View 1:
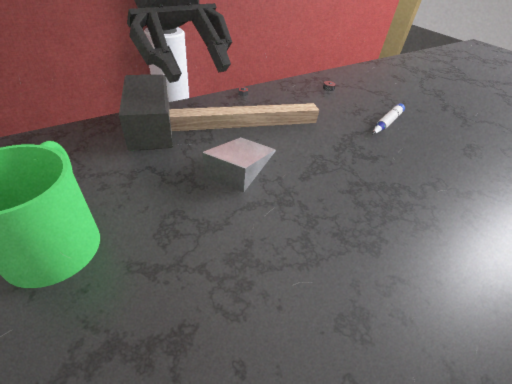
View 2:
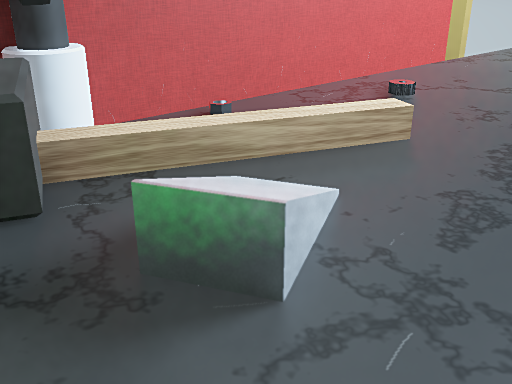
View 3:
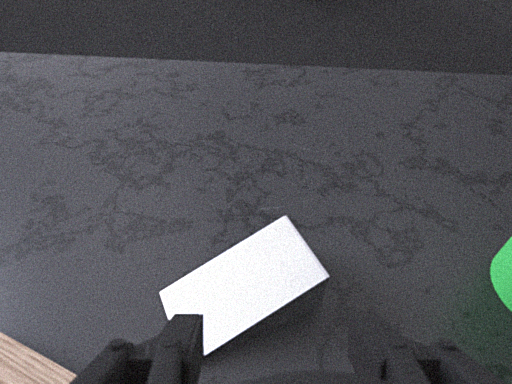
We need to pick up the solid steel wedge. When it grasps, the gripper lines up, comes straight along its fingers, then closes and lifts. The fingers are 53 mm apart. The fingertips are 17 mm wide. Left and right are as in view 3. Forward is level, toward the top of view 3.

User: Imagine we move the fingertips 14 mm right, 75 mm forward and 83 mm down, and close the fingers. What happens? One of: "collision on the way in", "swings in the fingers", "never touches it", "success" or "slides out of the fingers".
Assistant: collision on the way in

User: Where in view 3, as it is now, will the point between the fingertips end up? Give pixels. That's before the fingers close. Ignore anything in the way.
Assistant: (285, 277)
